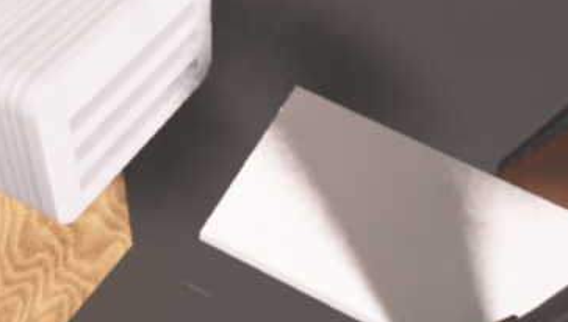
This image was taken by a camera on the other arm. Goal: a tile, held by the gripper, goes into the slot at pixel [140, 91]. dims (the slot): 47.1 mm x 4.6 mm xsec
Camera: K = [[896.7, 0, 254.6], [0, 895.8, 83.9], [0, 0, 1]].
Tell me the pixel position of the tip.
(251, 156)
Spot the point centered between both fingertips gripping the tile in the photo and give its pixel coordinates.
(493, 286)
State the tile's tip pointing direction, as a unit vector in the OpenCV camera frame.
[-0.89, -0.41, 0.20]
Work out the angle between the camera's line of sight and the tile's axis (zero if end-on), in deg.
80
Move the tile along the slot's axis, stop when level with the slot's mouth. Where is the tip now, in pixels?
(124, 101)
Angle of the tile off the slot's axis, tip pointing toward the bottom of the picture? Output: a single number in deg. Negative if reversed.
-2
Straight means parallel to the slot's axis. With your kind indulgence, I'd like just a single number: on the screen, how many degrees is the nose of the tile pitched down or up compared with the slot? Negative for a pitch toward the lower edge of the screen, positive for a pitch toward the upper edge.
+2°
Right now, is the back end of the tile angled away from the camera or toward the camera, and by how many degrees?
Away from the camera, 10 degrees
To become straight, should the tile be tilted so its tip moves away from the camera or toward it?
It should be tilted so its tip moves away from the camera.
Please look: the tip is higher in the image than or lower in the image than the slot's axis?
lower
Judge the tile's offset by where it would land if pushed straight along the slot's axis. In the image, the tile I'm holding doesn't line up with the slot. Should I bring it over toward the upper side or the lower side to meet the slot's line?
upper
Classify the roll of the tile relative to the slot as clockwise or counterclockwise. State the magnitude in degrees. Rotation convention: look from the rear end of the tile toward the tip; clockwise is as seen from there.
0 degrees
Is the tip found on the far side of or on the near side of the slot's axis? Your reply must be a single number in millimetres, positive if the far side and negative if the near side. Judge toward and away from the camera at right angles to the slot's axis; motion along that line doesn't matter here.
-5
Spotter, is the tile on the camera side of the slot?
Yes
